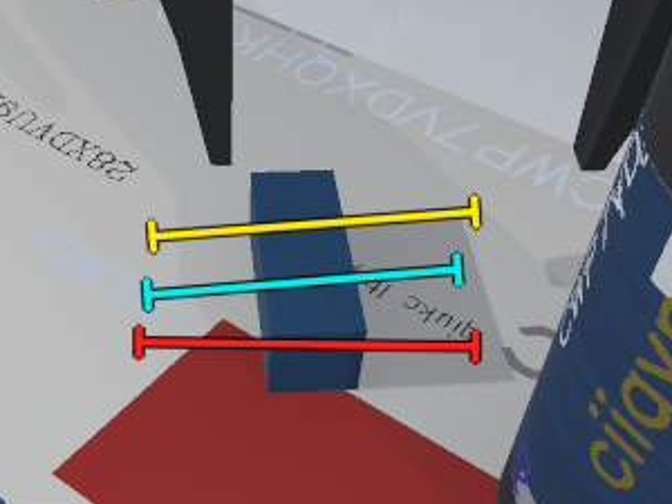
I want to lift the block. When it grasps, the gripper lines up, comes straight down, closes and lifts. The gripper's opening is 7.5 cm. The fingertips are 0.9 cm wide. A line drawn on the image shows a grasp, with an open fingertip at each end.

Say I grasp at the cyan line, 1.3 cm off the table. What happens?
It's held firmly, and lifts cleanly.
